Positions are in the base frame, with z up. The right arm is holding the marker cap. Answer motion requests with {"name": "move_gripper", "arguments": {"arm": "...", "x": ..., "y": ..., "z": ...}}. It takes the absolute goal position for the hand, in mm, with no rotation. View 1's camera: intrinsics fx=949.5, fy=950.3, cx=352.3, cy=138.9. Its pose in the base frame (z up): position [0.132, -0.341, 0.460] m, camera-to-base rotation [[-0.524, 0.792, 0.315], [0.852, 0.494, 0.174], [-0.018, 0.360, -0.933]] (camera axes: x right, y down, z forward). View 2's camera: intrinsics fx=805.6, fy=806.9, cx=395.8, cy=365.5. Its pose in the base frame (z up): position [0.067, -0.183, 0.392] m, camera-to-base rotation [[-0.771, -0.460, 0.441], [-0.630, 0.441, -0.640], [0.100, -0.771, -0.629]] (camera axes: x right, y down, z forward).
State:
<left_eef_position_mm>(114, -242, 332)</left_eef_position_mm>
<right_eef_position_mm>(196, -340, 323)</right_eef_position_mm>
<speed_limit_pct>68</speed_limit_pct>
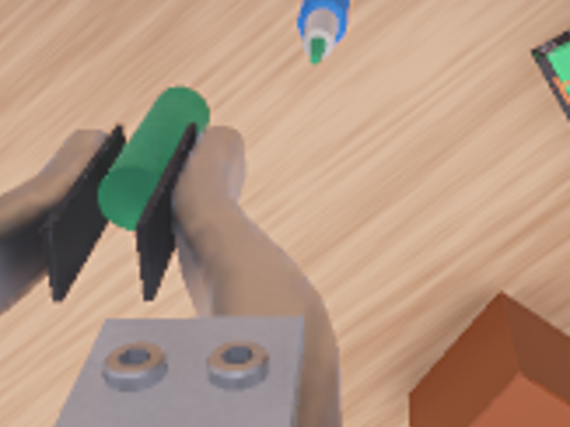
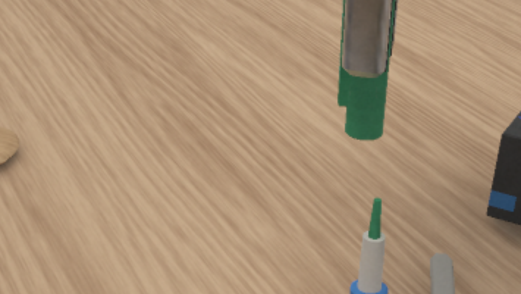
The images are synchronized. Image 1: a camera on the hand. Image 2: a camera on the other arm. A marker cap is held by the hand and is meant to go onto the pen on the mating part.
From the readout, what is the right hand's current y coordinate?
-340 mm
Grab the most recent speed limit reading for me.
68%
